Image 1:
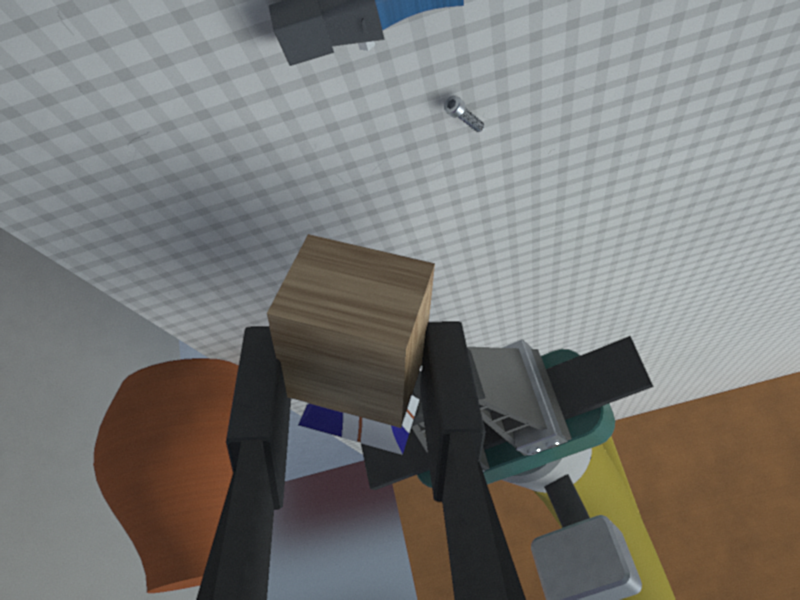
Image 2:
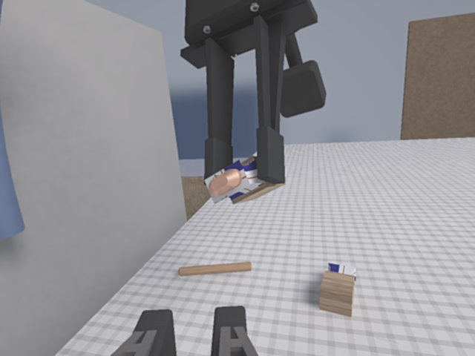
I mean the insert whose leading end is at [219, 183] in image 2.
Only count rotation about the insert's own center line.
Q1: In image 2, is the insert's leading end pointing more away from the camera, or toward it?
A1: Toward

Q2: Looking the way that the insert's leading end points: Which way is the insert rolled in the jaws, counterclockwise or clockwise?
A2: Clockwise

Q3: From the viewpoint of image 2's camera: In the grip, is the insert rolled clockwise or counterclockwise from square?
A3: Counterclockwise
